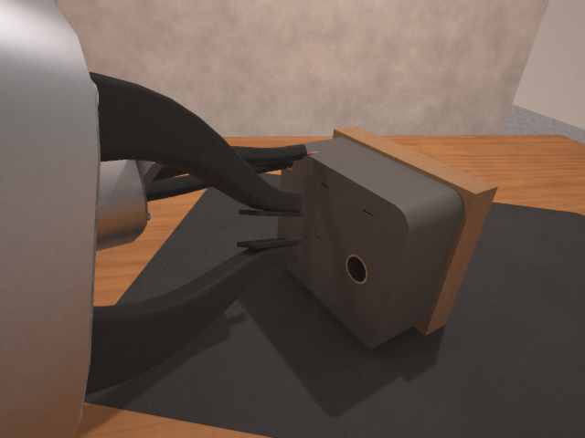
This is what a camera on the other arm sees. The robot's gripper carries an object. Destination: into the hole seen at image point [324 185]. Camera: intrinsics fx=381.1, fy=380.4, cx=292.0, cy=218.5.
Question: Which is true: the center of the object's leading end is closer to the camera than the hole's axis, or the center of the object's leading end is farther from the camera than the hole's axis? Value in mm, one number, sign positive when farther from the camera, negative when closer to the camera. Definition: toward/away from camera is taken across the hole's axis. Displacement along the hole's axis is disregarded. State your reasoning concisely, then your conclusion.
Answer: Tip at (314, 152), hole at (324, 185)
Gap along the axis ≈ 0.8 mm
Pushed straight in, it lands at (315, 152)
Its miss has a component of 1.8 px farther from the camera
Scale that way ≈ 1.0 px/mm
Offset = 1.8 / 1.0 = 1.8 mm
=> 1.8
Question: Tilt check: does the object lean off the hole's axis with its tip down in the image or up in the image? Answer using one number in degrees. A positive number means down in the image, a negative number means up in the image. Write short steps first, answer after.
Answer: Tip at (314, 152)
10 mm back along its center line: (300, 155)
If it were straight, that would be at (301, 155)
The difference has a component of 0.1 px down in the image
At about 1.72 px/mm, that's 0.1 / 1.72 = 0.1 mm
Its rear end leans asin(0.1 / 10) = 1° that way, so its tip points up in the image
=> -1
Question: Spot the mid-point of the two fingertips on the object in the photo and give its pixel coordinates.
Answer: (296, 156)
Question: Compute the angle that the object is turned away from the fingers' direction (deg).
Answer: 10
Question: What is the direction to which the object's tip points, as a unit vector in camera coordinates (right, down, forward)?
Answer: [0.87, -0.24, 0.43]
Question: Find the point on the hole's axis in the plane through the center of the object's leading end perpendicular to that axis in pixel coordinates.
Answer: (323, 185)
